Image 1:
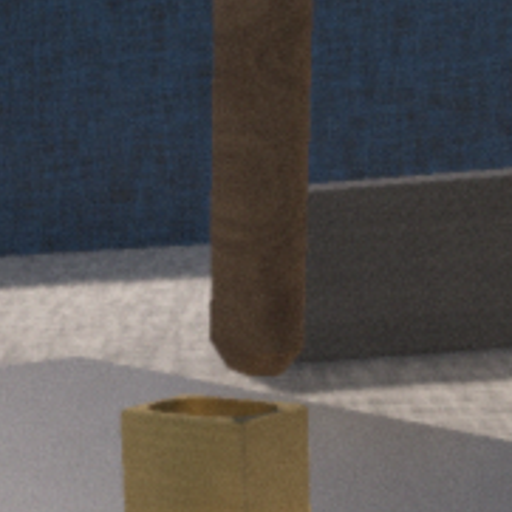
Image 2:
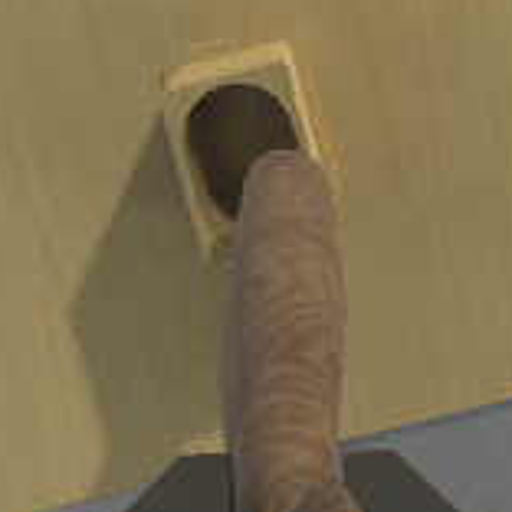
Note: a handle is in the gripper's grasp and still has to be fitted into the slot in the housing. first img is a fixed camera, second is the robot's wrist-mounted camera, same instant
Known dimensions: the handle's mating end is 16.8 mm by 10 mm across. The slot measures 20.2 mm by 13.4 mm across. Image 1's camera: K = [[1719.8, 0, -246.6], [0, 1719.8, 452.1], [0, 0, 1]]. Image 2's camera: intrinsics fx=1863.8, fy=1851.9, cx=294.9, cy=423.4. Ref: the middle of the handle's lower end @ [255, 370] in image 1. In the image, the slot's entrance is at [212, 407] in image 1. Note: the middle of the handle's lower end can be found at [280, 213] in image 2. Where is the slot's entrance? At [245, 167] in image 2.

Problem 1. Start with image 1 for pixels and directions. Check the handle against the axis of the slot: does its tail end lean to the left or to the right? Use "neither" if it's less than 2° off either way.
Right
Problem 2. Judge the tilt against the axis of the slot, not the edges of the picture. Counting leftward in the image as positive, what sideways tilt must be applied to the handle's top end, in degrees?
3°
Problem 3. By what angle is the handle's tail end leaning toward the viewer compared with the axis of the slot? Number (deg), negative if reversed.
2
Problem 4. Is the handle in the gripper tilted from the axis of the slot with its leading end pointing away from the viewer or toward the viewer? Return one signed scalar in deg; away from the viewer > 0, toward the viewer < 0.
2
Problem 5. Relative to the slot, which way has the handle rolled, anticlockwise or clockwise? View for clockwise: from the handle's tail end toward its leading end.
Clockwise
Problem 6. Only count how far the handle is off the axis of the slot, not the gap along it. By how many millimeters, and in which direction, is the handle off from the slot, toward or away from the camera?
1.2 mm toward the camera
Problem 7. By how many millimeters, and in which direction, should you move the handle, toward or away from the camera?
1.2 mm away from the camera
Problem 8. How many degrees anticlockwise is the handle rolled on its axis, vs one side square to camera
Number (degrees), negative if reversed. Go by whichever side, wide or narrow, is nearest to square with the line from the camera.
27
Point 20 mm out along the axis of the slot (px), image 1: [207, 271]
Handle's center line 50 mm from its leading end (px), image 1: [262, 14]
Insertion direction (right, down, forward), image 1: [0.08, 0.98, 0.18]
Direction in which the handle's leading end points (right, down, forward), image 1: [0.05, 0.97, 0.23]
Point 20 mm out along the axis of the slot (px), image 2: [240, 190]
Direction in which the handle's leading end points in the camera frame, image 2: [-0.01, -0.32, 0.95]
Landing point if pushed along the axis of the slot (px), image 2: [280, 206]
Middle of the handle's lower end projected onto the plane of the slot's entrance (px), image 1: [256, 406]
